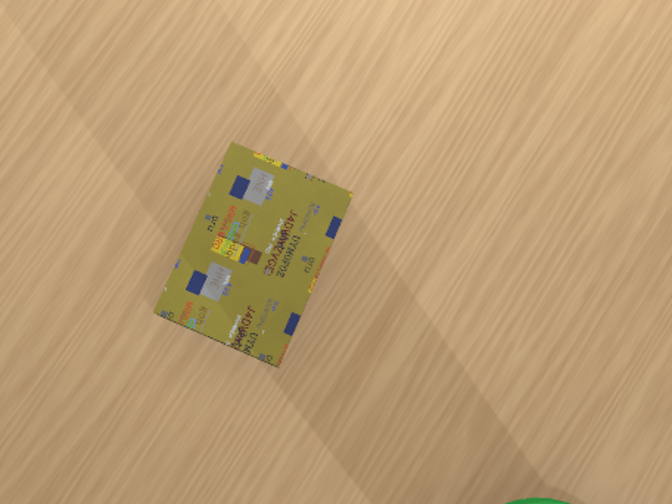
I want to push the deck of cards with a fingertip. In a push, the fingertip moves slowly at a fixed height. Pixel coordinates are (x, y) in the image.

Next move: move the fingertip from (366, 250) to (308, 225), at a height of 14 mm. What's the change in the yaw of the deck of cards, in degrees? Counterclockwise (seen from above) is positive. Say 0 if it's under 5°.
18
